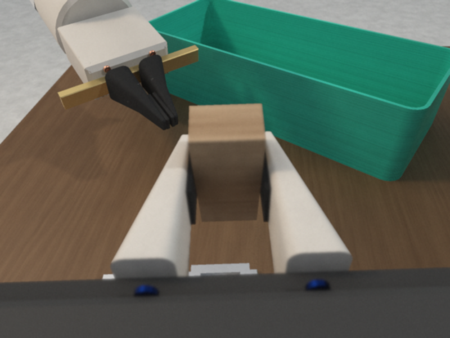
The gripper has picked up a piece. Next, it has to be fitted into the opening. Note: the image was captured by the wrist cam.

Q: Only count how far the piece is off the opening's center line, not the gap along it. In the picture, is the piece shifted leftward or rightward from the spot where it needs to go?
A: It's shifted rightward.

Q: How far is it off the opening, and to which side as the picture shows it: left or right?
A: 5.5 mm to the right

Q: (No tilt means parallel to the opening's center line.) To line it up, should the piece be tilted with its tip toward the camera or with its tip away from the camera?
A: Tilt it 14° with its tip toward the camera.

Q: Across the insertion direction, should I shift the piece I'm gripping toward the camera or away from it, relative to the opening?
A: I should shift it away from the camera.
